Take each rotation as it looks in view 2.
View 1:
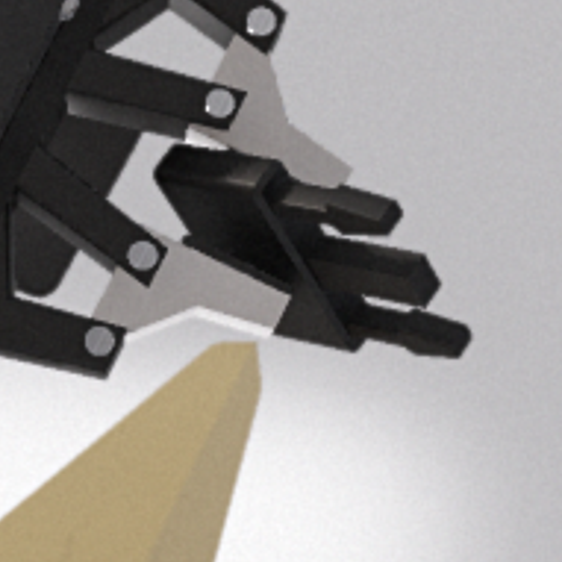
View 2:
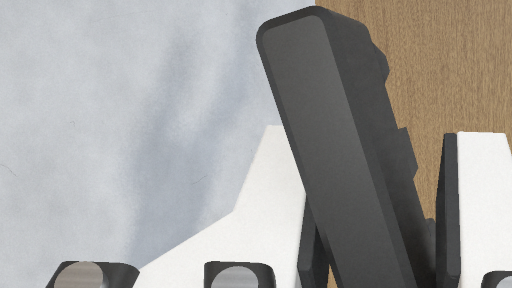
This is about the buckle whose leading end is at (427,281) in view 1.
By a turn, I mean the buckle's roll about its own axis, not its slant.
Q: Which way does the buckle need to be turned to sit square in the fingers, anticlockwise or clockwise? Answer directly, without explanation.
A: Clockwise
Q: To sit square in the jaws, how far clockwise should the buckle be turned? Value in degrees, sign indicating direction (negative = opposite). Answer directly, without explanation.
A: +19
